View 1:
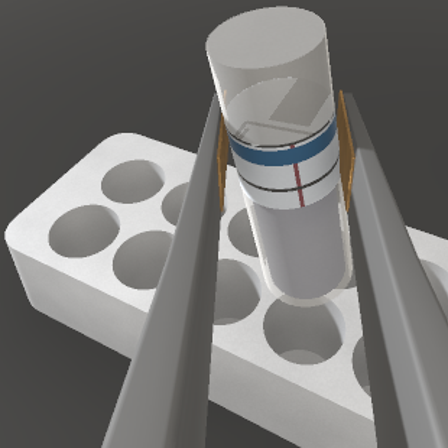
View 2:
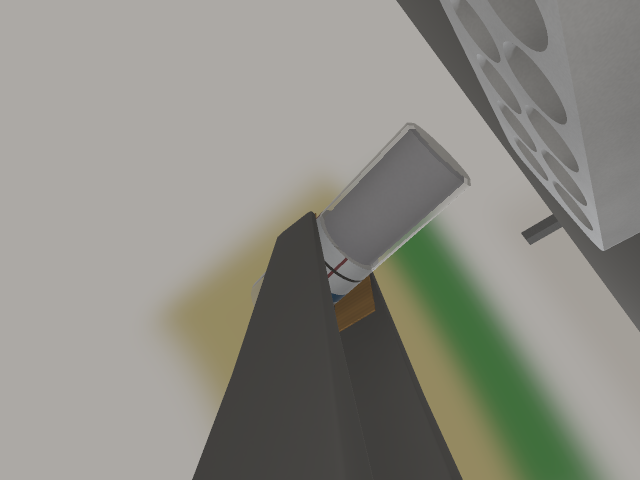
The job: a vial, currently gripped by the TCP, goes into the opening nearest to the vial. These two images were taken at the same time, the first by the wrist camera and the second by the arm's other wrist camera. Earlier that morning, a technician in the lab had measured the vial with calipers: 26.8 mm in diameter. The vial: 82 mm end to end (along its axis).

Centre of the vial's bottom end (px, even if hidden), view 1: (308, 270)
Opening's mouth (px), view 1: (304, 325)
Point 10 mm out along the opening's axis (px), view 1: (305, 307)
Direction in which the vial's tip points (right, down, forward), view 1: [0.16, 0.80, 0.57]
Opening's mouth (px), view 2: (533, 83)
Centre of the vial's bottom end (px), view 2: (441, 151)
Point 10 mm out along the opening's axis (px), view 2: (499, 108)
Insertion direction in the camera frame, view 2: [0.74, -0.55, -0.39]
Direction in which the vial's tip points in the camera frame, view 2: [0.63, -0.64, -0.45]
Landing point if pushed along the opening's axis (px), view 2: (533, 83)
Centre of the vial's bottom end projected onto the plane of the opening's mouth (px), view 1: (304, 325)
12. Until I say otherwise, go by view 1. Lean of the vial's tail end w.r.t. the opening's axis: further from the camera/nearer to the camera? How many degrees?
1° nearer
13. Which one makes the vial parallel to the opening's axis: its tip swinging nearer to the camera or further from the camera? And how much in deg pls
1° nearer
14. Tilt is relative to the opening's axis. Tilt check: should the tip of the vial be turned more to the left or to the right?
left
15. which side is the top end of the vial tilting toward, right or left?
left
